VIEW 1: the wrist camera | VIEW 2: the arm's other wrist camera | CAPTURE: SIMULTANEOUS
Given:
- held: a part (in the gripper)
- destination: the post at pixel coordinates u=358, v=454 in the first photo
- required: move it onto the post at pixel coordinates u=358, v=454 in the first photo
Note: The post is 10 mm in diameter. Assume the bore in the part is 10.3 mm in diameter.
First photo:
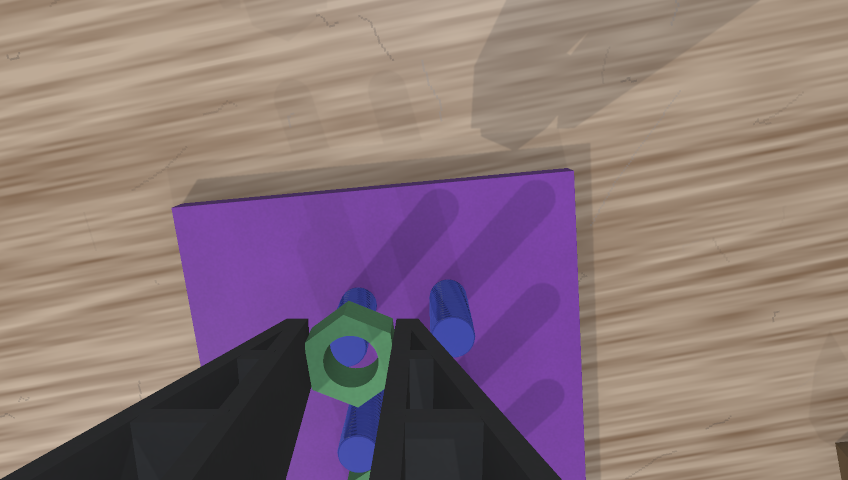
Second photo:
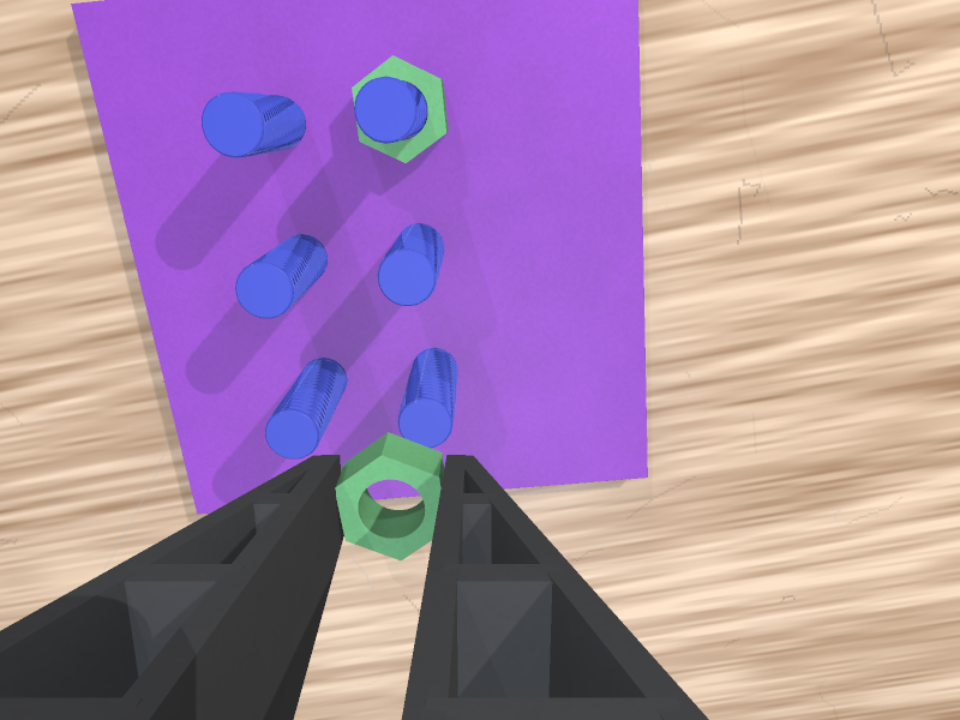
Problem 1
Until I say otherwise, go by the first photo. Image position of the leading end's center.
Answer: (355, 344)

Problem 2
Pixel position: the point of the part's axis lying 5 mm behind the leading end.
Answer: (353, 354)

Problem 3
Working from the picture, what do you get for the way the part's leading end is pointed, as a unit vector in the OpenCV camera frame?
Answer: [0.00, -0.22, 0.98]

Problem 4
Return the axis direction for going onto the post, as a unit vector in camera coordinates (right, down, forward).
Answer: [0.00, -0.22, 0.98]

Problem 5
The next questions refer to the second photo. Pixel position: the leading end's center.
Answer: (397, 482)

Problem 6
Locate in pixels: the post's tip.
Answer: (406, 278)

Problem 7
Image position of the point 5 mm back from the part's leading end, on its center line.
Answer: (394, 497)

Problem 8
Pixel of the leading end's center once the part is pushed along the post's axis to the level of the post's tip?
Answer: (404, 451)

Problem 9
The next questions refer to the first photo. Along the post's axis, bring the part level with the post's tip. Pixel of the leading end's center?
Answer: (361, 324)

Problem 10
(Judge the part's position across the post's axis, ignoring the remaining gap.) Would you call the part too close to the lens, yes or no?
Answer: Yes

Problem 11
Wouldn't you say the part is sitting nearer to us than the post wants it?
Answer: Yes

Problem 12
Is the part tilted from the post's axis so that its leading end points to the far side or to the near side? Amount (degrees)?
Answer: 0°

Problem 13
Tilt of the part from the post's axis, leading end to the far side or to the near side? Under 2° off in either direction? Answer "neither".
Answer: neither

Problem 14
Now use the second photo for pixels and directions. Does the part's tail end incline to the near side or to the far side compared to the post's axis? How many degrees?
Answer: 0°
